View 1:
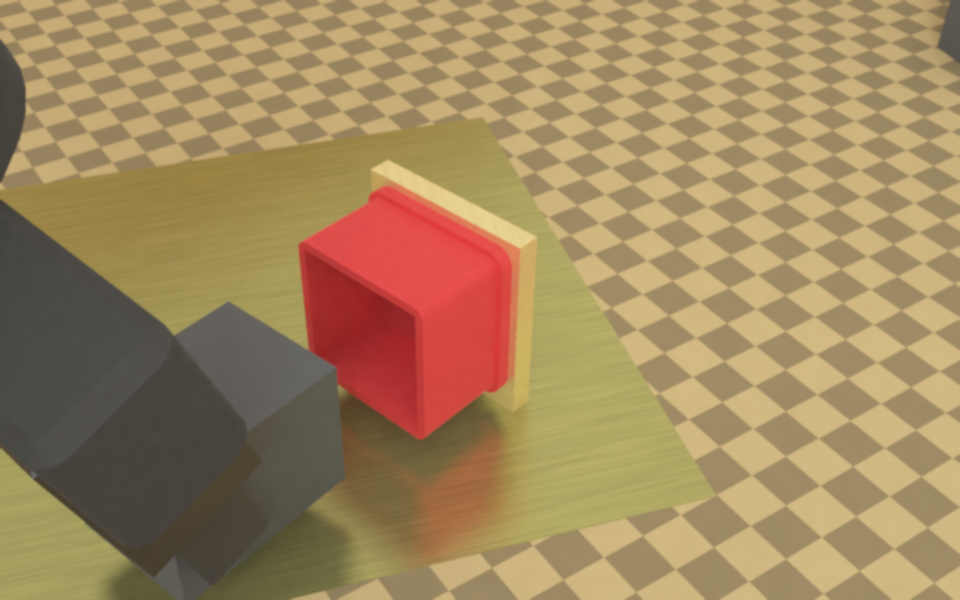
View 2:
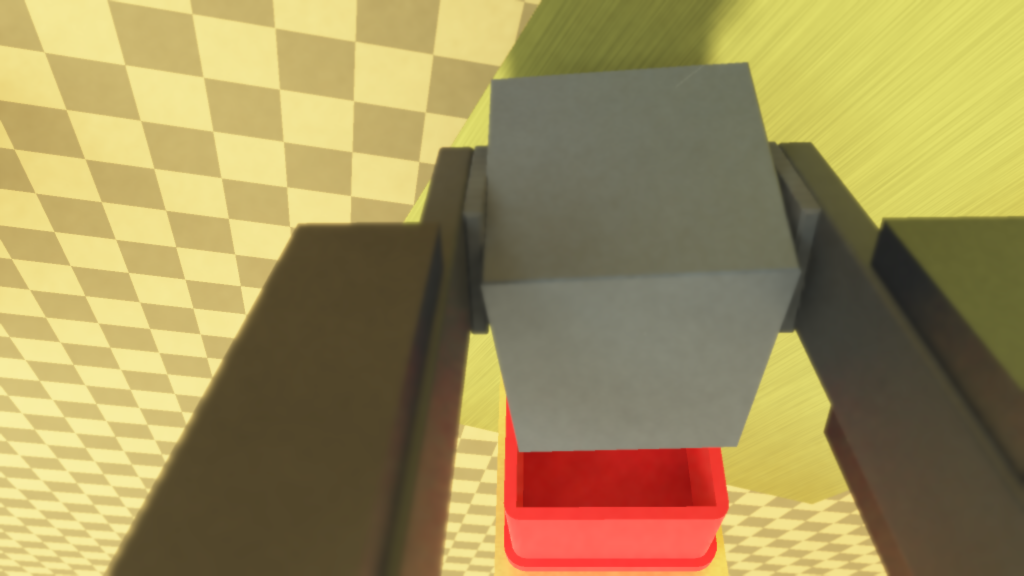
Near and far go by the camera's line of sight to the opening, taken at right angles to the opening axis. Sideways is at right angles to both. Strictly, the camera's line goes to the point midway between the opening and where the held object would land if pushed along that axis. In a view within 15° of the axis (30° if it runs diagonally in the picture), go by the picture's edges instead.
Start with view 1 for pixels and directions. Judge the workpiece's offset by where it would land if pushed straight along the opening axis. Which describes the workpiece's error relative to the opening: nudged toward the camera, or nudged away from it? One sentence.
It's nudged away from the camera.
